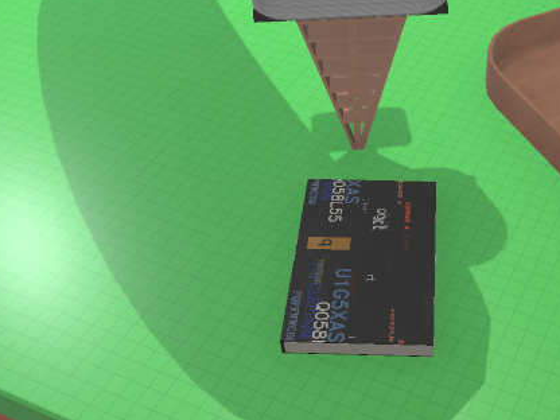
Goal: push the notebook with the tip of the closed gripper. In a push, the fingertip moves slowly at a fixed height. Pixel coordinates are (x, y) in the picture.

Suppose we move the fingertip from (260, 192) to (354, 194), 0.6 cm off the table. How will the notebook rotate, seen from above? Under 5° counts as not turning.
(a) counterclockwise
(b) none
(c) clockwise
c
